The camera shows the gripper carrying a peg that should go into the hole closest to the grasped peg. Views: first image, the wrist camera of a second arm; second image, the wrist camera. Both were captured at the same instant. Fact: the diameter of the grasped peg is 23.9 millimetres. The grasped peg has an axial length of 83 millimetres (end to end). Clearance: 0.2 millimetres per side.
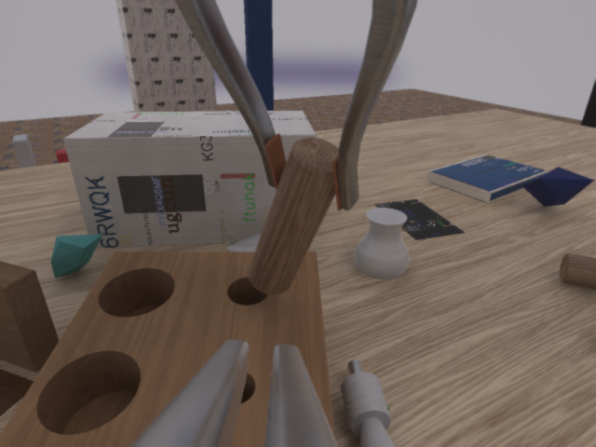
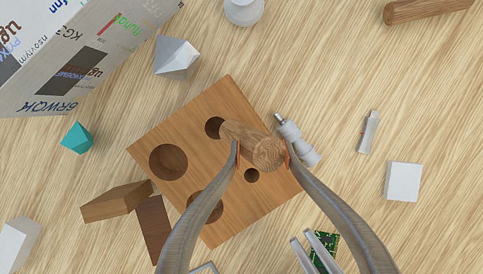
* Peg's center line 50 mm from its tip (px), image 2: (250, 143)

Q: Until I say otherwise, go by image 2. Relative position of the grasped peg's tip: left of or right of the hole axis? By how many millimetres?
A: Right, 15.6 mm

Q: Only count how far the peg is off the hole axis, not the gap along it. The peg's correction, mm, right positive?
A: -15.6 mm
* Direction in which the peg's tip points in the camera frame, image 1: [-0.30, 0.68, 0.67]
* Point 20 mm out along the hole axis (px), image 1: (246, 262)
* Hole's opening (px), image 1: (248, 290)
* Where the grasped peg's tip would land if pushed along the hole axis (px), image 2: (231, 127)
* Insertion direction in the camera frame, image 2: [-0.02, -0.18, 0.98]
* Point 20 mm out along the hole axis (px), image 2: (214, 131)
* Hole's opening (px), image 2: (216, 128)
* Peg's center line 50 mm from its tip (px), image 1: (297, 211)
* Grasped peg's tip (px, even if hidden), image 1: (269, 277)
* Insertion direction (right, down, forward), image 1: [-0.01, 0.85, 0.53]
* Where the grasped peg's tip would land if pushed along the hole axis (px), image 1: (270, 301)
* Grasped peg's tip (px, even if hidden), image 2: (230, 131)

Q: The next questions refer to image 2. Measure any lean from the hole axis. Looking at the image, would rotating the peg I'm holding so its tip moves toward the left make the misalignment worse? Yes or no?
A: Yes

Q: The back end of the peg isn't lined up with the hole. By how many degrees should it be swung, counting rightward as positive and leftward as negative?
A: -21°

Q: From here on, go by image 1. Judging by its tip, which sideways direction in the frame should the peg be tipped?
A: Right

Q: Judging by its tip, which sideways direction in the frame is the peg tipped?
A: Left
